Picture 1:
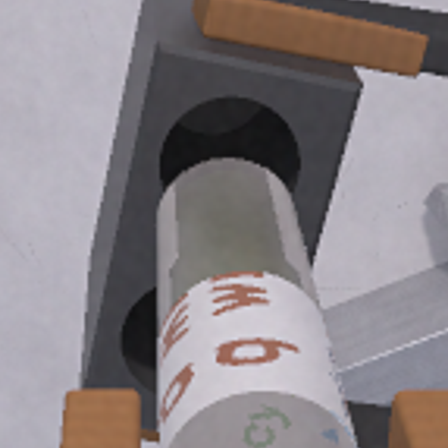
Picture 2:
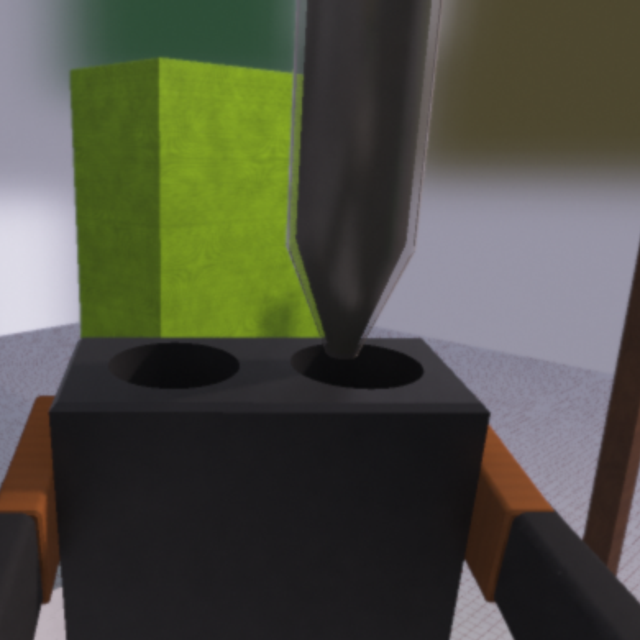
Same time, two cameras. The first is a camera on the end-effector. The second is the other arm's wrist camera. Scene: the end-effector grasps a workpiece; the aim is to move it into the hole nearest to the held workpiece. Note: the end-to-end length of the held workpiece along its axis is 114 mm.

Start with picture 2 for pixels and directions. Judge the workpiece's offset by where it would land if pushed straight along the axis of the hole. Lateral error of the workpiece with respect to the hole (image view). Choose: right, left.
Left
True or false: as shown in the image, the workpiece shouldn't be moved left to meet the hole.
True
